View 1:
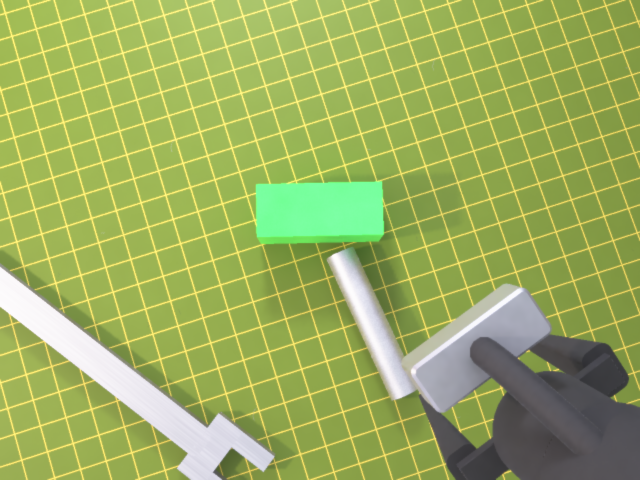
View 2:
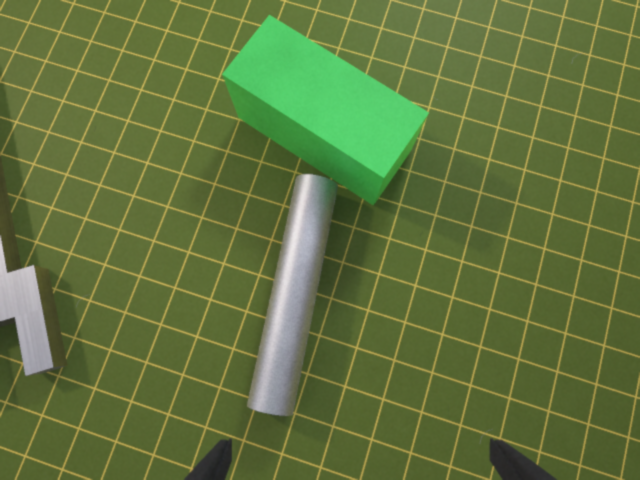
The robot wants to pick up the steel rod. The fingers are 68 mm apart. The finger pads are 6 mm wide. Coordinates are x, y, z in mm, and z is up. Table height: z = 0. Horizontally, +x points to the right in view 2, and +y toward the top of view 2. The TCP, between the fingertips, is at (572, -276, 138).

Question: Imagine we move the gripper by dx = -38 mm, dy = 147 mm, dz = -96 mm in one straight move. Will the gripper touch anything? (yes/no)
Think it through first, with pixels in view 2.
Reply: Path of the gripper's tip: (360, 449) to (269, 106)
Height above the table: 138 mm to 42 mm
After 165 mm, a finger hits the plastic block at (341, 127).
Answer: yes
